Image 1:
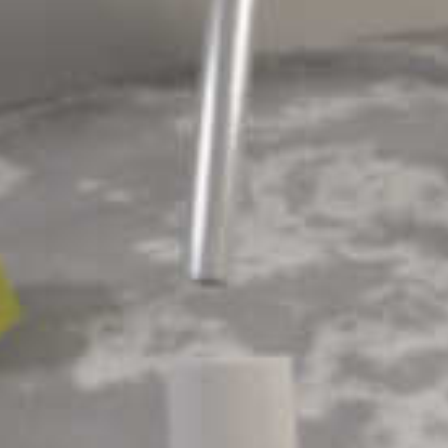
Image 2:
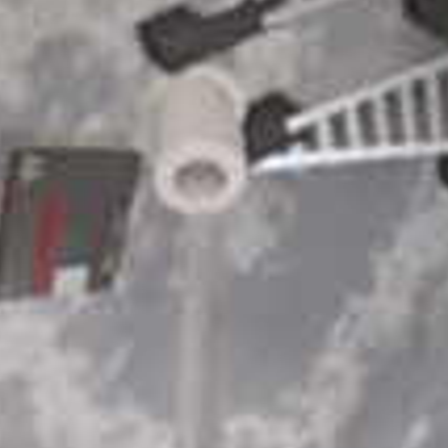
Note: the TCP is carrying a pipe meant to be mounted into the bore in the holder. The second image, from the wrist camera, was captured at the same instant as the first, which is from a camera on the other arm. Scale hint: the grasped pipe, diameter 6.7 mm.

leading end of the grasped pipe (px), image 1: [208, 282]
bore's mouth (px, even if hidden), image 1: [228, 360]
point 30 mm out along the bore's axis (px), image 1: [219, 126]
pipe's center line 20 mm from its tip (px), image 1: [220, 133]
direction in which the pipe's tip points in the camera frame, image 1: [-0.05, 0.99, -0.12]
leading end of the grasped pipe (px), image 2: [203, 227]
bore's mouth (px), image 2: [199, 180]
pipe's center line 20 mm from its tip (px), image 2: [201, 307]
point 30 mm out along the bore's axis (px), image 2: [212, 307]
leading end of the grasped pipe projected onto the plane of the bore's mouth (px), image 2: [199, 190]
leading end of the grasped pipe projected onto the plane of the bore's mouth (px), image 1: [211, 361]
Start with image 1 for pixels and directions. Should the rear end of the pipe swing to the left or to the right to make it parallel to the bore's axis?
left
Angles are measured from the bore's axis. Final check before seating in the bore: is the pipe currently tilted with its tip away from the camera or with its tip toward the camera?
It is tilted with its tip 2.5° toward the camera.
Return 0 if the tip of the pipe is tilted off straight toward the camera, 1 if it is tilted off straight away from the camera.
0
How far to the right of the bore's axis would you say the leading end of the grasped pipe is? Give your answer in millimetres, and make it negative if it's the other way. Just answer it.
-2.1
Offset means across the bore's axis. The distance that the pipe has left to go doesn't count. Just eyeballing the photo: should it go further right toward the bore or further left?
It should go further right.
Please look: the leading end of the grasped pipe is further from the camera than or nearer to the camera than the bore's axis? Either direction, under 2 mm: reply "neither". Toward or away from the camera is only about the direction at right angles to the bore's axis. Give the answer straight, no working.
neither
